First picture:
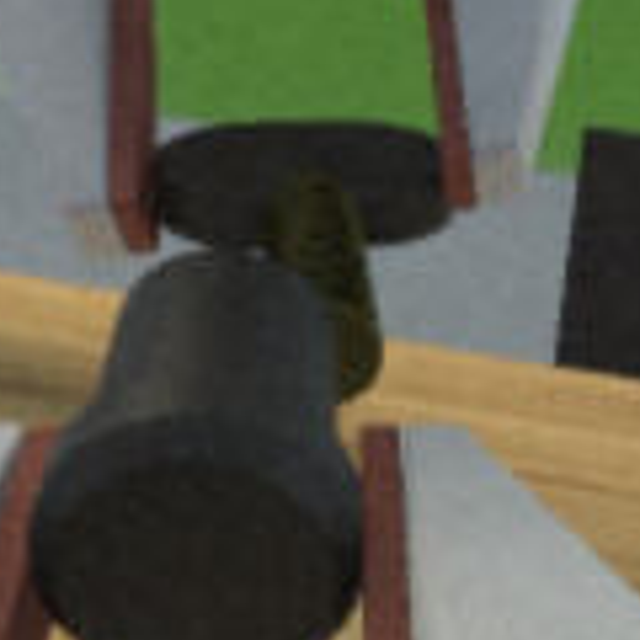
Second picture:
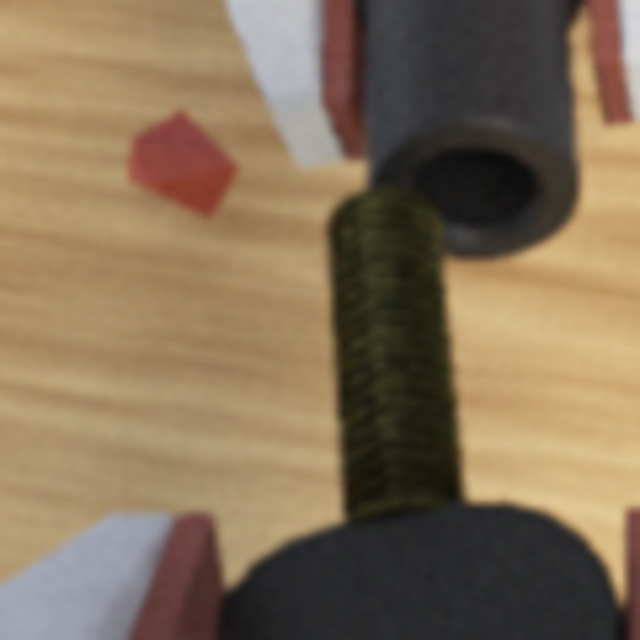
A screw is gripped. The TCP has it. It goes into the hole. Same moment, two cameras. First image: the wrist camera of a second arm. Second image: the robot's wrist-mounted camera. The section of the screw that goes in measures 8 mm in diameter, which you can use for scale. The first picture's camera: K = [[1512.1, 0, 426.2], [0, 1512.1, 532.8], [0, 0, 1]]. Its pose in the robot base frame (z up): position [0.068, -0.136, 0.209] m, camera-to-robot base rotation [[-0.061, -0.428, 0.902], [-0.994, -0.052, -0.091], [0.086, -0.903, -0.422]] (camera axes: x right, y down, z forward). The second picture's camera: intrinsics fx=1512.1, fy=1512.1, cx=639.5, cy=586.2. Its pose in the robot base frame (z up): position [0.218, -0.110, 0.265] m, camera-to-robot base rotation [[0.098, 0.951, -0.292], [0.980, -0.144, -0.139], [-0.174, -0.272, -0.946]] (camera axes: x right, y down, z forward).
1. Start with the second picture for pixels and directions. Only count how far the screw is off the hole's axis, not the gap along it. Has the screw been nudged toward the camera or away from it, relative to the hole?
Away from it
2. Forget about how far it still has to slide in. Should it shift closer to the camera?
Yes
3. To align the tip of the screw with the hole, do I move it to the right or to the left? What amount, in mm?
Right, 6.1 mm
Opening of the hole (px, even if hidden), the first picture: [226, 348]
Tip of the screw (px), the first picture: [326, 357]
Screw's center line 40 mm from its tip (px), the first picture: [302, 151]
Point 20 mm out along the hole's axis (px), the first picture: [242, 228]
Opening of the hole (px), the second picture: [474, 197]
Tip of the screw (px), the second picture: [383, 222]
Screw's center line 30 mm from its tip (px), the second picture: [414, 621]
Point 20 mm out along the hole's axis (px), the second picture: [482, 453]
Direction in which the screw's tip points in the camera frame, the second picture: [-0.13, -0.90, 0.43]
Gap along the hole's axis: 0.4 mm
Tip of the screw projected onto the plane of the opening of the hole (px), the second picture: [383, 218]
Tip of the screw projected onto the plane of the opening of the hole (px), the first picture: [326, 360]
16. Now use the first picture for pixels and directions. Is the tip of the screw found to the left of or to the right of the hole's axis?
Right
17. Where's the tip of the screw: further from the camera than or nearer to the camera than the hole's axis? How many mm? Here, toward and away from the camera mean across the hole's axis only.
Further, 0.2 mm
